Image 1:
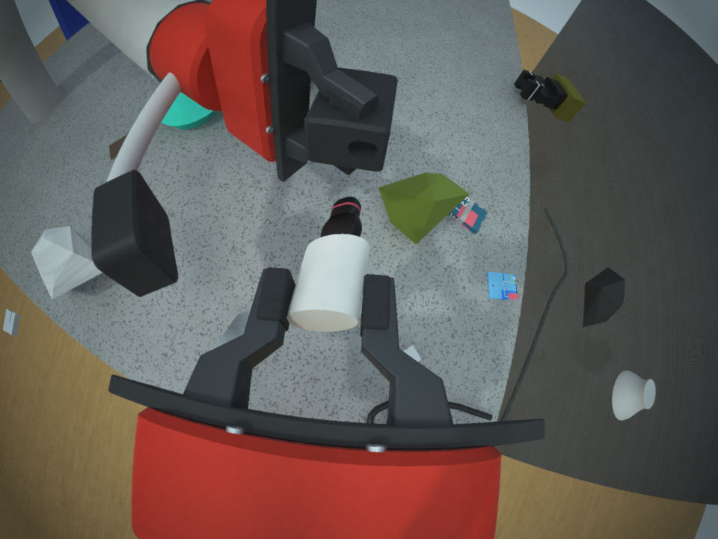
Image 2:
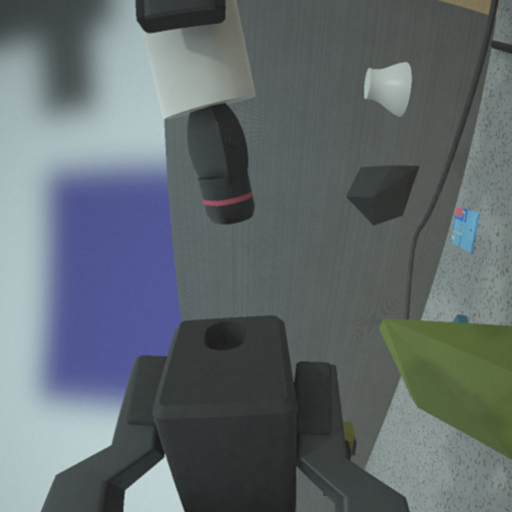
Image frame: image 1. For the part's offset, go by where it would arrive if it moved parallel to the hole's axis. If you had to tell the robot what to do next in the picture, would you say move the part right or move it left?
I'd say move it right.
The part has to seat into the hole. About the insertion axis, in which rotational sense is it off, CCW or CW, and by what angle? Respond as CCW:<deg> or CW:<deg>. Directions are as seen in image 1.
CCW:33.1
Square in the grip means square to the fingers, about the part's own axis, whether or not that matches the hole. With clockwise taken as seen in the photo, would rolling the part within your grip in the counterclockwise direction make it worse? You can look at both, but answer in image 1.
Yes
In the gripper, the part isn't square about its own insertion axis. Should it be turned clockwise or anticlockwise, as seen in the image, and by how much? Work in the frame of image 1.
clockwise, 28.7°
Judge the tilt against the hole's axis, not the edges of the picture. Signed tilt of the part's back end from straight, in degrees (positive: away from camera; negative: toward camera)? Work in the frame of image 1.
-9.0°
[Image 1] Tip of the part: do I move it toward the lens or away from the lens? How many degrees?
Toward the lens, 9.0°
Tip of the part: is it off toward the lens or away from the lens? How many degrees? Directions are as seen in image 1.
Away from the lens, 9.0°
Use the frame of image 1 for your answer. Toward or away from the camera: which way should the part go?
Toward the camera
